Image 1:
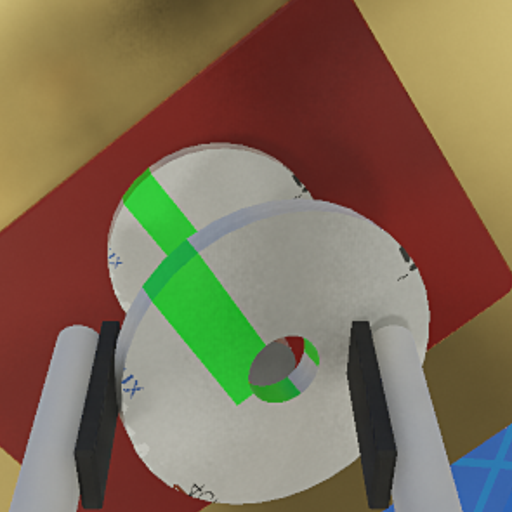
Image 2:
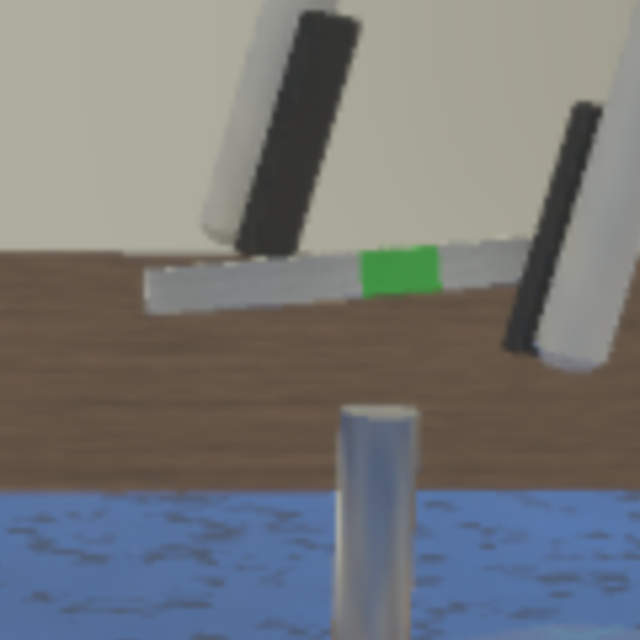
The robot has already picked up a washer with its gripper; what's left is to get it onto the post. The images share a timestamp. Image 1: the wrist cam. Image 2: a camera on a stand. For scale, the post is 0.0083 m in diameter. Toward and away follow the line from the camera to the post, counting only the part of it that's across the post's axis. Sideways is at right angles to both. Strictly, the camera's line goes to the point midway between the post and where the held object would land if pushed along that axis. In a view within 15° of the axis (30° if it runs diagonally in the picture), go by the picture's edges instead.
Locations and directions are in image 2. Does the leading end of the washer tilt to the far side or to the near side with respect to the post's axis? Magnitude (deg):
Near side, 8 degrees
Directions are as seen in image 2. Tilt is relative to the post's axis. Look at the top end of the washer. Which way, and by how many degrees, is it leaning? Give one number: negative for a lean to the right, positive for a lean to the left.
+7°
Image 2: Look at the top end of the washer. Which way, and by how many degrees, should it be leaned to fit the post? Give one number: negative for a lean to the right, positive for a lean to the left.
-7°
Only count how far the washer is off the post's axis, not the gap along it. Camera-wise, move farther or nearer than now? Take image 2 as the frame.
Farther
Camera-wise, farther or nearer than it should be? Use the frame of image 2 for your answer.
Nearer
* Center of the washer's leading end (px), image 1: [270, 353]
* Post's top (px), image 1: [269, 365]
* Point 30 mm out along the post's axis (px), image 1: [322, 478]
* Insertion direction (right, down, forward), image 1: [-0.19, -0.47, 0.86]
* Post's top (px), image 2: [380, 411]
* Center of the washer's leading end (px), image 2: [362, 295]
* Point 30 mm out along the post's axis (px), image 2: [392, 125]
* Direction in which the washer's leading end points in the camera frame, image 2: [0.09, 0.99, 0.05]
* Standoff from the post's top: 14 mm
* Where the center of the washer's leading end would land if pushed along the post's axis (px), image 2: [357, 426]
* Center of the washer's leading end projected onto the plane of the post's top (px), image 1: [250, 311]
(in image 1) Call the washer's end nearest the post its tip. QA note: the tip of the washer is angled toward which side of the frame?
Left
